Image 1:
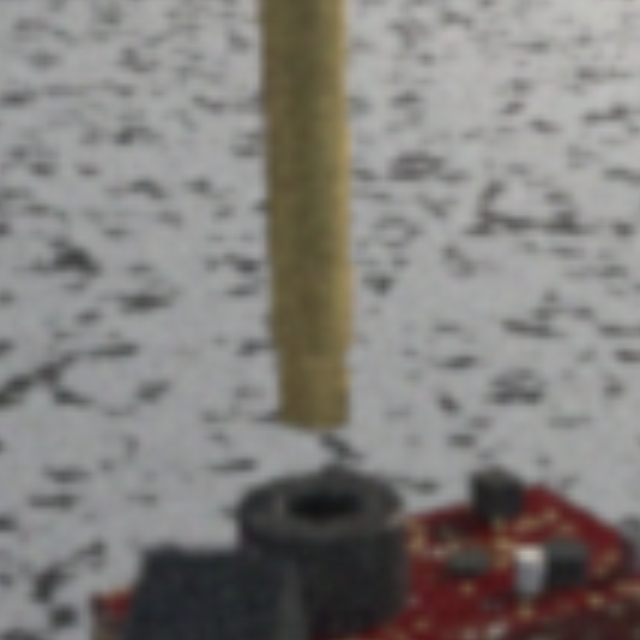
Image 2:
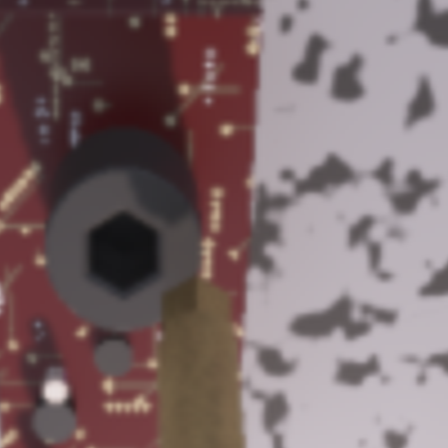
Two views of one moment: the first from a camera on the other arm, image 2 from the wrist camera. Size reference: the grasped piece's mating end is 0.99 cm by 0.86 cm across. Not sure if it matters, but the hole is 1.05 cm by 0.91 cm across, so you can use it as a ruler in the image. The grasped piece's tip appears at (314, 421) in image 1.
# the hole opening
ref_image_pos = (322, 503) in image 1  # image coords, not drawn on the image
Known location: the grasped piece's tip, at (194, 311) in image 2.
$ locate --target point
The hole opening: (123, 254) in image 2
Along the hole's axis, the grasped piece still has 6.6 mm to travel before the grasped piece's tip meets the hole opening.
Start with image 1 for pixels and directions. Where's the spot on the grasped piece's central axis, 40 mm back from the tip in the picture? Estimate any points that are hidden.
(304, 93)

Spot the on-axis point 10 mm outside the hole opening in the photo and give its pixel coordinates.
(319, 424)

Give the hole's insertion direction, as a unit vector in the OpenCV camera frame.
[-0.03, 0.90, 0.43]

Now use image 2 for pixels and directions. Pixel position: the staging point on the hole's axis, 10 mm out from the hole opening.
(122, 290)

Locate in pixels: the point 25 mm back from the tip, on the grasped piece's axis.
(200, 413)

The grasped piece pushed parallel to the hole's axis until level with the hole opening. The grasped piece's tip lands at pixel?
(193, 287)

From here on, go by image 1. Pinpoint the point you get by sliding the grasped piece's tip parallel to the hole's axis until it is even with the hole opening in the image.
(315, 470)

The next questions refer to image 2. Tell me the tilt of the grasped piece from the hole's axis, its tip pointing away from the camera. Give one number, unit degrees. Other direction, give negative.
0

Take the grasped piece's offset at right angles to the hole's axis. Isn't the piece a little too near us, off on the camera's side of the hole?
No
